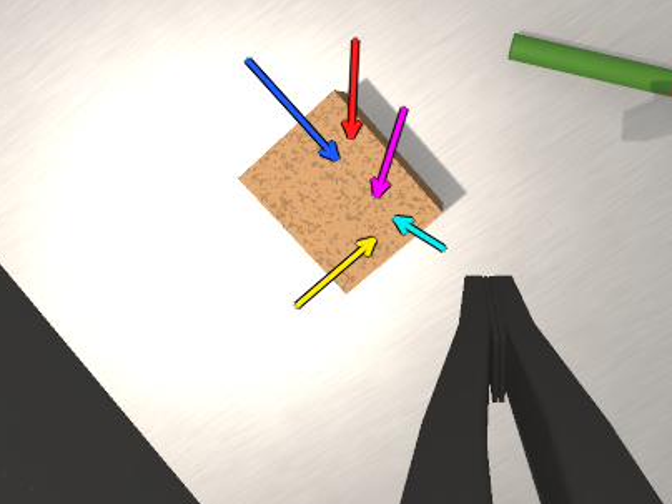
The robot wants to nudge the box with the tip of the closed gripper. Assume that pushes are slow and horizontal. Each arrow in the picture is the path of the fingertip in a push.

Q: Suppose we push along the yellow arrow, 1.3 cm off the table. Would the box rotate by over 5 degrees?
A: Yes.
